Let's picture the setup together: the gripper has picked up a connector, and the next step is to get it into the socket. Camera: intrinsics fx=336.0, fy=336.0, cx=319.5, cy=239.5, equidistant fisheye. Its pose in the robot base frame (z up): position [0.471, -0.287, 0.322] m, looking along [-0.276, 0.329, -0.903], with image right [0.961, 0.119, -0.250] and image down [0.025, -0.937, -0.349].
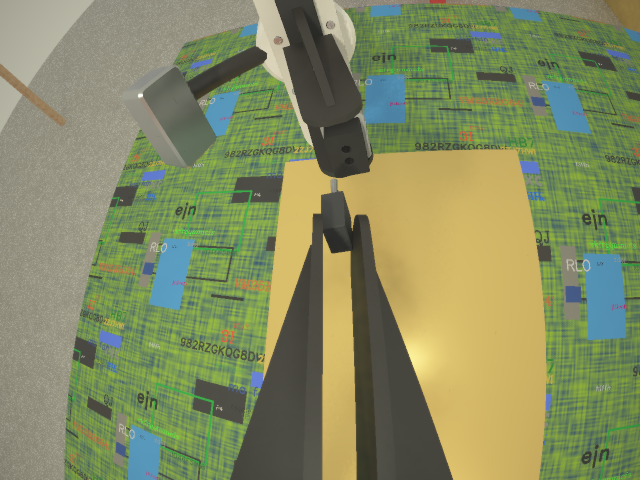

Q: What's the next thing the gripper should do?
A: Move the connector 4 mm right. Then guide it straight in.

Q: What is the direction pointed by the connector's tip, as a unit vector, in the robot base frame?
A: [-0.19, 0.94, -0.28]

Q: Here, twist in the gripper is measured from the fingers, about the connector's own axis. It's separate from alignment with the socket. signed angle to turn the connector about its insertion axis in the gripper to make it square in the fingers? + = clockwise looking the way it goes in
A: +17°

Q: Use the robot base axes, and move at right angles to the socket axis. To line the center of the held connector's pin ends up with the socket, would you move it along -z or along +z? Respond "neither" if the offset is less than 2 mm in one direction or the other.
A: neither

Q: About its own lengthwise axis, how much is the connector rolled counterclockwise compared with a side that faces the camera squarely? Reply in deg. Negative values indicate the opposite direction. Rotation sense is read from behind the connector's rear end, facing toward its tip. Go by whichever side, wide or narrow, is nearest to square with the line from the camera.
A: 11
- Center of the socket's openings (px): (347, 155)
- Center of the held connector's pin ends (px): (335, 187)
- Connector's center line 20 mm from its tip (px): (337, 239)
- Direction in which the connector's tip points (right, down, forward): [0.00, -0.79, 0.62]
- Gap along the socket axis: 15 mm
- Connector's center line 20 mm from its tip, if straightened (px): (337, 239)
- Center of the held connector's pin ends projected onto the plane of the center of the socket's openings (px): (334, 156)
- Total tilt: 0 degrees
